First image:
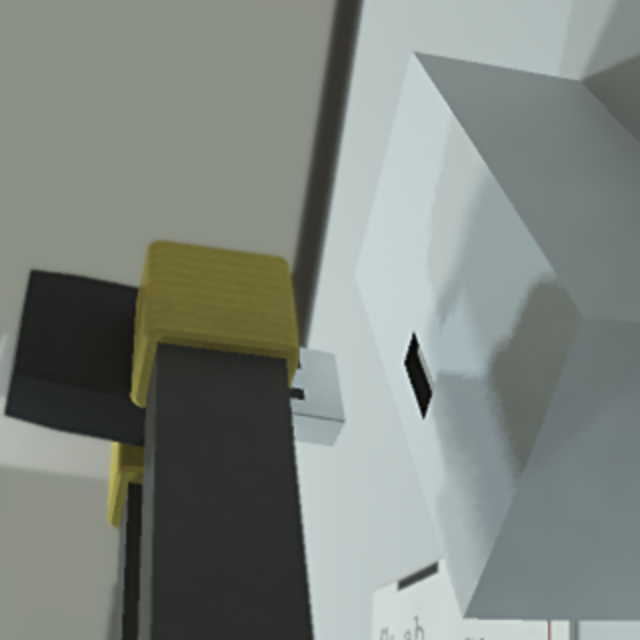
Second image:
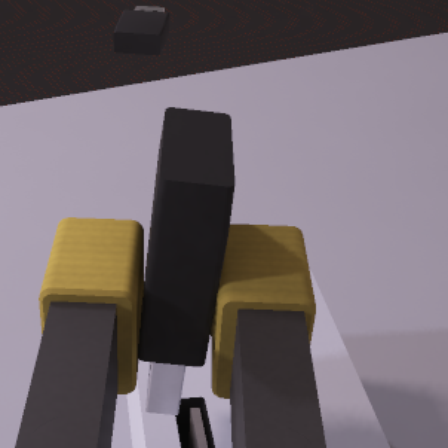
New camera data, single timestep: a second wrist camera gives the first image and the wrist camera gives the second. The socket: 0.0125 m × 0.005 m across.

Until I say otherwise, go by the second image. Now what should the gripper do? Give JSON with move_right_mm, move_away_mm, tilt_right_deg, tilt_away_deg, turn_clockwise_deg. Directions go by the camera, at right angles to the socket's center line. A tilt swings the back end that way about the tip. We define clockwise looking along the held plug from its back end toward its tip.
{"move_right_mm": 4.8, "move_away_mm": 0.7, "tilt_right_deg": -5, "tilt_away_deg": 0, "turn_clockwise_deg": -9}
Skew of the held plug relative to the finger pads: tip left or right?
left
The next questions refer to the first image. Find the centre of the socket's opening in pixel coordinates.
(418, 374)
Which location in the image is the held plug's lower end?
(334, 399)
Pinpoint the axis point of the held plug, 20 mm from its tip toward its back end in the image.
(170, 370)
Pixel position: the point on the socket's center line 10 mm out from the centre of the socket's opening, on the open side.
(337, 365)
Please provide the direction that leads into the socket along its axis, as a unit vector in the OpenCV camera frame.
[0.98, 0.15, 0.12]
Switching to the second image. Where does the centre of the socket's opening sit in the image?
(194, 427)
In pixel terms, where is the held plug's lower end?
(163, 384)
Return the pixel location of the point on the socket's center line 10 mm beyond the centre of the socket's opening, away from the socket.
(197, 378)
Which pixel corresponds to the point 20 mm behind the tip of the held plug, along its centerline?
(179, 270)
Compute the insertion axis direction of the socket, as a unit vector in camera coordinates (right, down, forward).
[-0.02, 0.81, 0.59]
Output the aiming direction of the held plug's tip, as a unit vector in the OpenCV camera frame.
[-0.11, 0.79, 0.60]
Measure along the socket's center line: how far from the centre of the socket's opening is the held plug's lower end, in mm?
9.2 mm
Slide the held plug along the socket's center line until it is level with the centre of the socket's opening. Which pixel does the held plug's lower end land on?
(162, 429)
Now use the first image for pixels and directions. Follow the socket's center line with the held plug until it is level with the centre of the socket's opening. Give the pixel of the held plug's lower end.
(408, 406)
